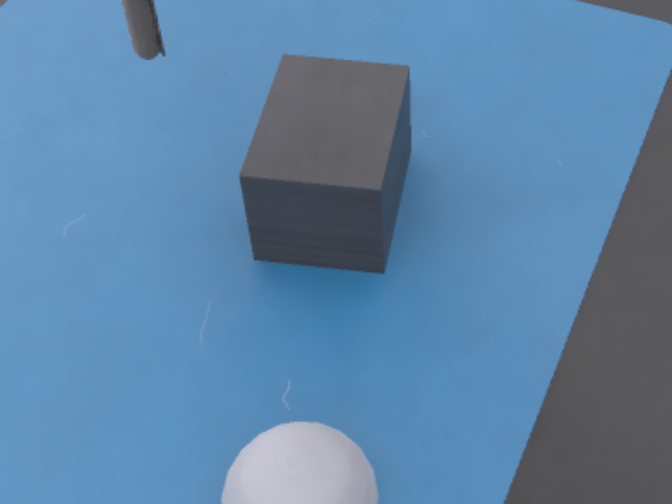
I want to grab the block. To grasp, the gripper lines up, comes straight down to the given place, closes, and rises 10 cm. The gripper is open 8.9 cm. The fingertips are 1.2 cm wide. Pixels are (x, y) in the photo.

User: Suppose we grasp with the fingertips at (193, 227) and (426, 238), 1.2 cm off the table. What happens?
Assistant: It's held firmly, and lifts cleanly.
